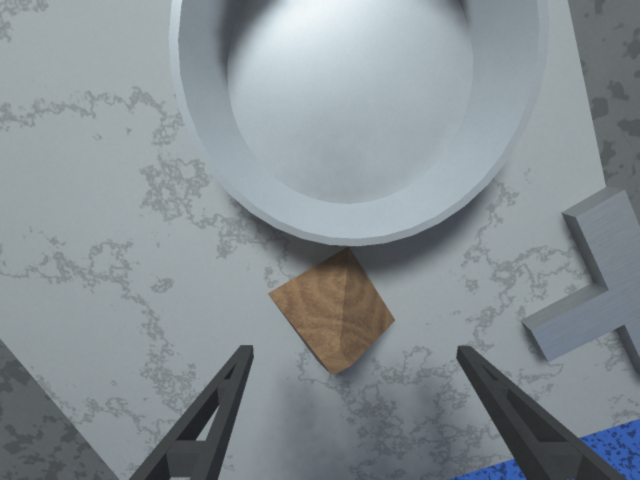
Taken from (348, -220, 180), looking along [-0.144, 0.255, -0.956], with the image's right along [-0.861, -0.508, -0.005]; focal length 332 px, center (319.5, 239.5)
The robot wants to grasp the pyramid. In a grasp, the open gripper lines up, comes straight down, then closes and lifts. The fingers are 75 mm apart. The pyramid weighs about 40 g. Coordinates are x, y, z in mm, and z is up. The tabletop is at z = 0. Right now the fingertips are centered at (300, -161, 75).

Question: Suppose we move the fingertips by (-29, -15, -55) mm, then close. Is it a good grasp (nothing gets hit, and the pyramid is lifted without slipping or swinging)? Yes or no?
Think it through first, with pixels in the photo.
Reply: Open fingertips: (336, 290) and (479, 291)
Their height above the table: 20 mm
Way in: a finger hits the pyramid at (337, 305).
Answer: No

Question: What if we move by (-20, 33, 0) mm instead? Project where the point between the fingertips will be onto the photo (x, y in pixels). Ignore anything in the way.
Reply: (352, 434)
